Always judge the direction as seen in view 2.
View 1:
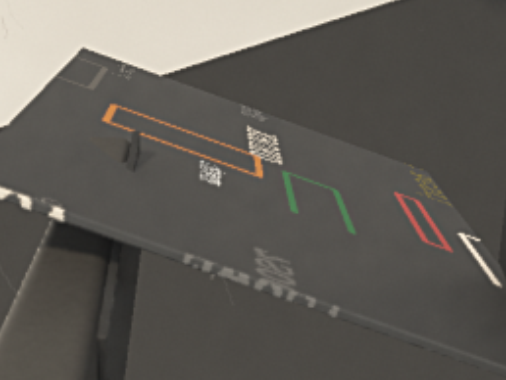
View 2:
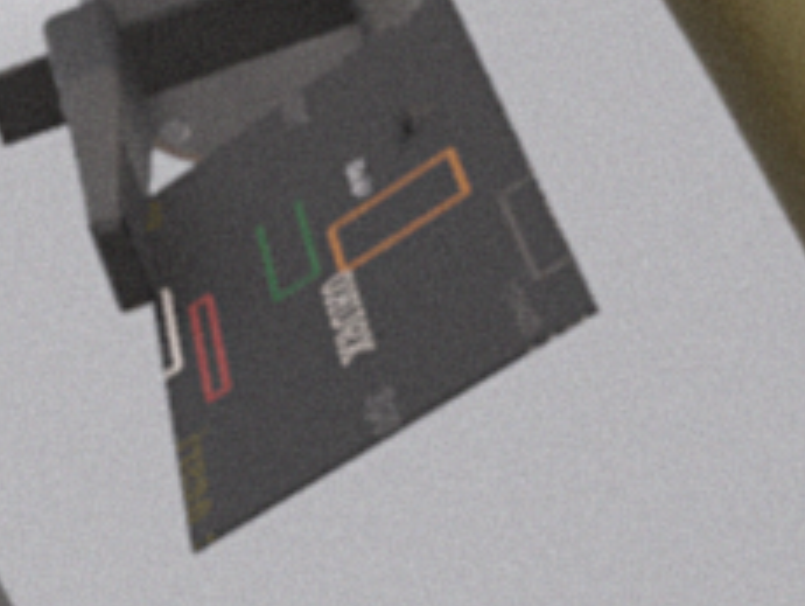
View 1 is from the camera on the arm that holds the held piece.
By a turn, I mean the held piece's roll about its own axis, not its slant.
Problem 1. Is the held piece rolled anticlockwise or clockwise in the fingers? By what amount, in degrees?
Anticlockwise, 19°

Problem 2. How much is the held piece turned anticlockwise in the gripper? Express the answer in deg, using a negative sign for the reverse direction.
19
